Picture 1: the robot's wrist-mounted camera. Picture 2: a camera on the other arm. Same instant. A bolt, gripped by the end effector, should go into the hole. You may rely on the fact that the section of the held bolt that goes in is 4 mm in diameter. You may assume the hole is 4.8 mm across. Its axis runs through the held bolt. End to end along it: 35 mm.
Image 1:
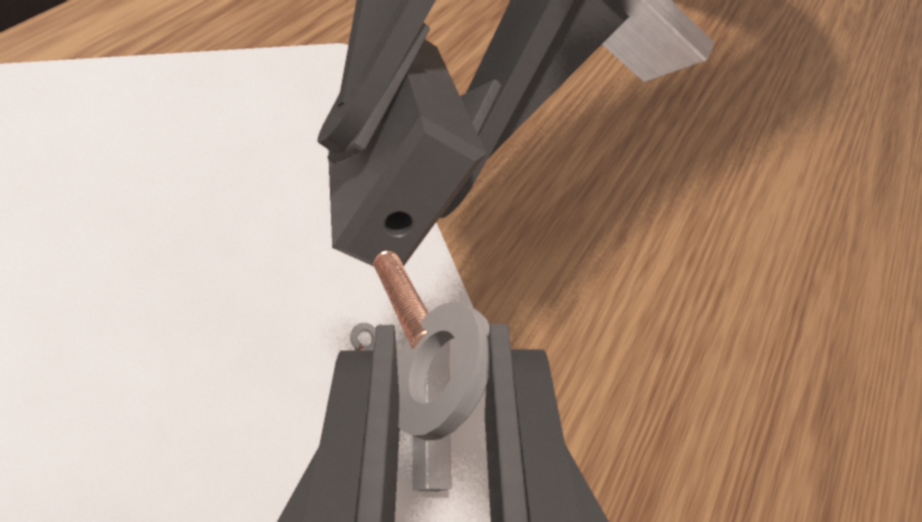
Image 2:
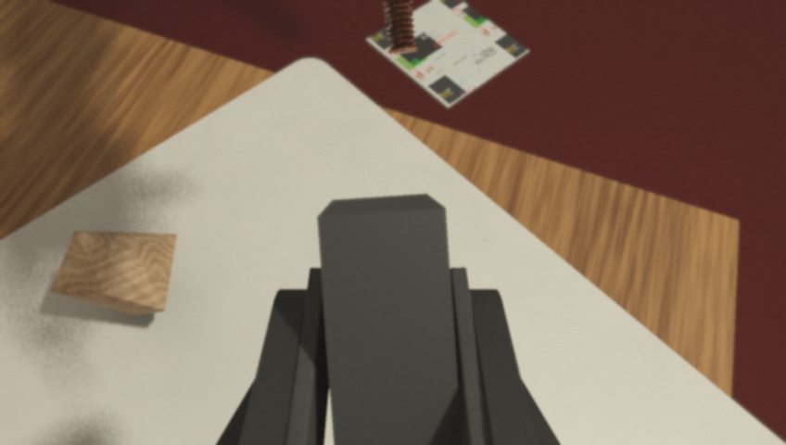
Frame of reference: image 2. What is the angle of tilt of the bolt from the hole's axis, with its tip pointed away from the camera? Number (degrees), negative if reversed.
10

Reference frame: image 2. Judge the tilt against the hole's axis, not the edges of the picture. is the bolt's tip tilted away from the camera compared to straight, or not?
yes

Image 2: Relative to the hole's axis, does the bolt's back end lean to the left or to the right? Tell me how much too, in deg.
left, 3 degrees

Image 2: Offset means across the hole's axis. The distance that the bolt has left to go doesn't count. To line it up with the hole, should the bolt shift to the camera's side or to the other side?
the other side

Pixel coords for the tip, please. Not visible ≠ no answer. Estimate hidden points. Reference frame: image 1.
(386, 262)

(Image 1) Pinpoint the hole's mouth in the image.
(398, 224)

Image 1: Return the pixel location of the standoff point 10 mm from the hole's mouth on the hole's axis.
(404, 255)

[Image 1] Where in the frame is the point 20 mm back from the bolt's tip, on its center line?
(423, 336)

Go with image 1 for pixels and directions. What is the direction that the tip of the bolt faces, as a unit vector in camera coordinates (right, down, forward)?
[-0.32, -0.46, 0.83]

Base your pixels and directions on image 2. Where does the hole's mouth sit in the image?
(368, 199)

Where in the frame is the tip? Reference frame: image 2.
(403, 52)

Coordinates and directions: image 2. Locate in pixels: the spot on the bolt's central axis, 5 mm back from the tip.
(398, 12)

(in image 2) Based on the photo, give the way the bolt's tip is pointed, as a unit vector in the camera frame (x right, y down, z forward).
[0.12, 0.97, 0.20]

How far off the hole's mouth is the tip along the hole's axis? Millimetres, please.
19 mm

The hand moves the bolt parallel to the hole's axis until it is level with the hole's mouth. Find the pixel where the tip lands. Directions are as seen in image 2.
(412, 195)

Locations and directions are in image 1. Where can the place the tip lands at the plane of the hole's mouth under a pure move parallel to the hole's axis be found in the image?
(376, 200)
